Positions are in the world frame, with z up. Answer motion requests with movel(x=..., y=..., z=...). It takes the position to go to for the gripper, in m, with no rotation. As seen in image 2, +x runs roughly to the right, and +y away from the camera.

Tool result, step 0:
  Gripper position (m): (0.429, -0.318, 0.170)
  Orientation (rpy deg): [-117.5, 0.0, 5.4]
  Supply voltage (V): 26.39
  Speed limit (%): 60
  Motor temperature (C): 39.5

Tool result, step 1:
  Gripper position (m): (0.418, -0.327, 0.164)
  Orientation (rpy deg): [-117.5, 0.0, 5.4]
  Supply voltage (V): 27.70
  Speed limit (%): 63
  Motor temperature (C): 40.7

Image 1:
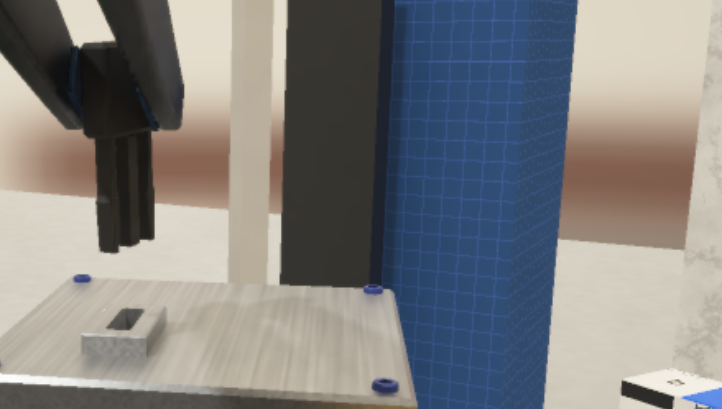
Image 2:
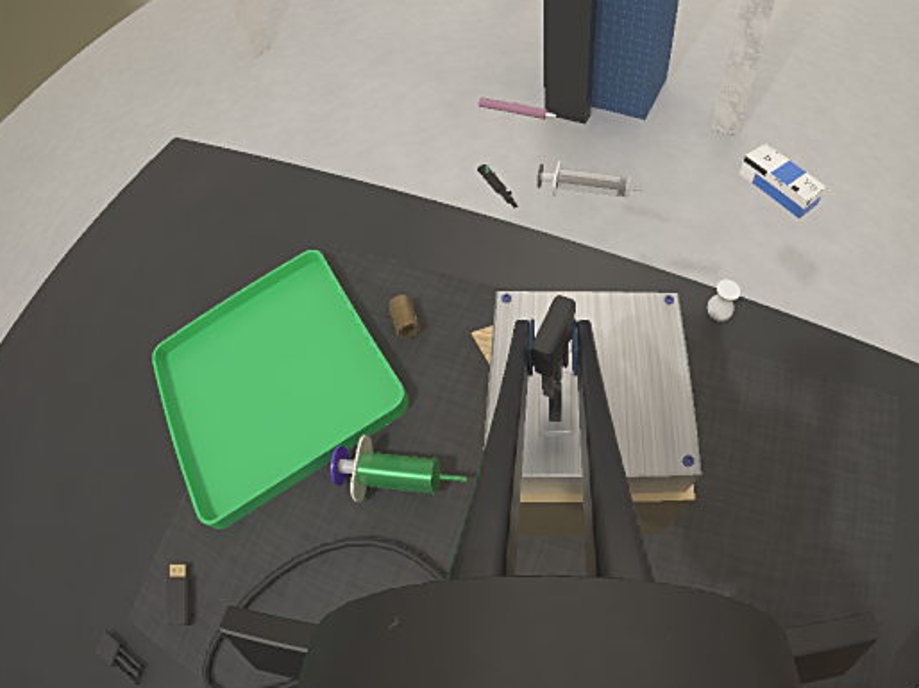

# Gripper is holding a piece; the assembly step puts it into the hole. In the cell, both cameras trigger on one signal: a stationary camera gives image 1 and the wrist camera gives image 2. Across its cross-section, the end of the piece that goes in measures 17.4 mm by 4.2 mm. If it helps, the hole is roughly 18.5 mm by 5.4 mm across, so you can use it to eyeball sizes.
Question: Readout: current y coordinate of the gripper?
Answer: -0.327 m
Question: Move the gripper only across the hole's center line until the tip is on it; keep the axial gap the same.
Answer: movel(x=0.418, y=-0.329, z=0.164)
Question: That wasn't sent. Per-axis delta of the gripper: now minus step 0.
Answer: (-0.011, -0.009, -0.006)
